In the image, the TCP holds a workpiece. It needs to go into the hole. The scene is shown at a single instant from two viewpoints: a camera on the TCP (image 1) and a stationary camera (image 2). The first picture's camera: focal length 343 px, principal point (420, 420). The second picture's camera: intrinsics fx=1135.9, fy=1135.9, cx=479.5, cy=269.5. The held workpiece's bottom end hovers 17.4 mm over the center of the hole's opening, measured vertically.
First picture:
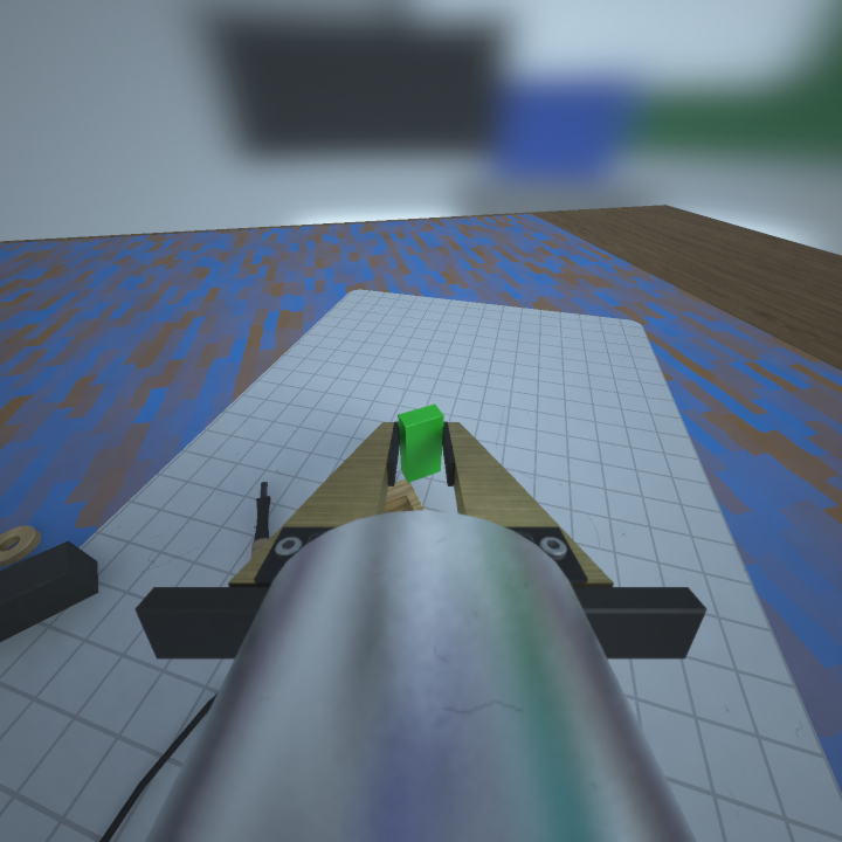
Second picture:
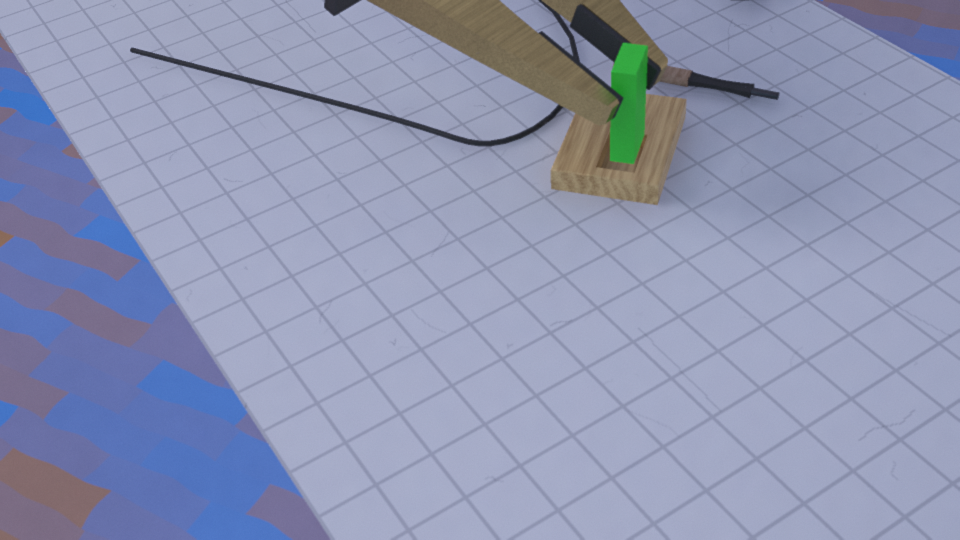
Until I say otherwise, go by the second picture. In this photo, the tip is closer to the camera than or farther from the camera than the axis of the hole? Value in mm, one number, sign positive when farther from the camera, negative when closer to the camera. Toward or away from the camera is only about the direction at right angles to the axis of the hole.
-20.7
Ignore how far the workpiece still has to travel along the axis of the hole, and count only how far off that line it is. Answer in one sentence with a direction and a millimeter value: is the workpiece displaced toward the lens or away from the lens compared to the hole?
It is displaced 20.7 mm toward the lens.
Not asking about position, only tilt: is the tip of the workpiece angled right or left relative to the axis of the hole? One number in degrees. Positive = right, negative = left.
0
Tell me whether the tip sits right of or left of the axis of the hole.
right
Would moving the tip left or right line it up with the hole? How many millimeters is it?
left, 1.9 mm
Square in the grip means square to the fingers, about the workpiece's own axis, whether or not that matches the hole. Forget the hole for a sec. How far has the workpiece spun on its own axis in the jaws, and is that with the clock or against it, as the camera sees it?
24 degrees against the clock
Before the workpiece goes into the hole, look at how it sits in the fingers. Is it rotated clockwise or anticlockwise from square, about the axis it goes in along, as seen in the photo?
It's rotated anticlockwise from square.
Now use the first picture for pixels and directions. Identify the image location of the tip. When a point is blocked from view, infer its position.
(420, 471)
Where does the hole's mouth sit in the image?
(390, 513)
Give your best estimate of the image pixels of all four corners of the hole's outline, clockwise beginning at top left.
(362, 510), (406, 494), (417, 517), (371, 535)
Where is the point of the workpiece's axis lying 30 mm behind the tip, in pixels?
(420, 428)
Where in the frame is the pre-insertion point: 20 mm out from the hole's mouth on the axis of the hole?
(387, 490)
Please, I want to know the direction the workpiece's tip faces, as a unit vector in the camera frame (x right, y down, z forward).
[0.00, 0.73, 0.68]
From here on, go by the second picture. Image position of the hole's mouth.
(622, 150)
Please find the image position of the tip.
(627, 148)
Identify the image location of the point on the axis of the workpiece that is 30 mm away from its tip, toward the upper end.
(629, 78)
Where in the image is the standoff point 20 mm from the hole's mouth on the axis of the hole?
(623, 108)
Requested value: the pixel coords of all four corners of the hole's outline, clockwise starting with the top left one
(610, 129), (647, 134), (634, 172), (595, 167)
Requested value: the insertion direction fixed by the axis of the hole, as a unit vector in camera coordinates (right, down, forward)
[0.07, 0.72, 0.69]
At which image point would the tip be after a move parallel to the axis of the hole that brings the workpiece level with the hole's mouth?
(626, 185)
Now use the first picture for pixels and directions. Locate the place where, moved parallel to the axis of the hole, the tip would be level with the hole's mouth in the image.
(420, 491)
